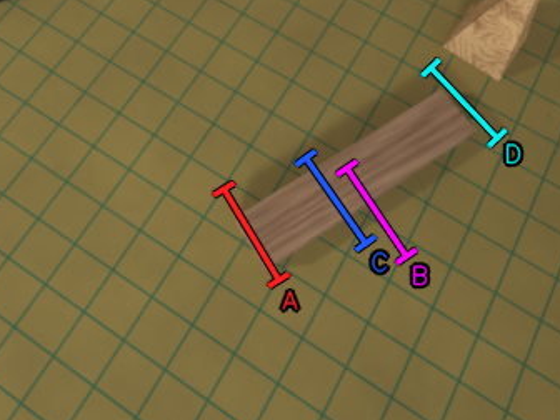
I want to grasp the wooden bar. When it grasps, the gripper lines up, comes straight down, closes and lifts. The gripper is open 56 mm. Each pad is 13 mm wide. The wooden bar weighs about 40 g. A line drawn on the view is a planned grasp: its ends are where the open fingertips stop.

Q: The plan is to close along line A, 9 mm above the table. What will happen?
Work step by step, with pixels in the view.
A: Open fingertips: (223, 189) and (278, 280)
Way in: clear.
The fingers overlap it by 7 mm from their tips.
Width at the pads: 30 mm
Once gripped, the pads press on it head-on.
Weight: about 40 g
Center of mass: (358, 175), 69 mm horizontally from the middle of where it's gripped
The pads can hold that.
Answer: It's held firmly, and lifts cleanly.
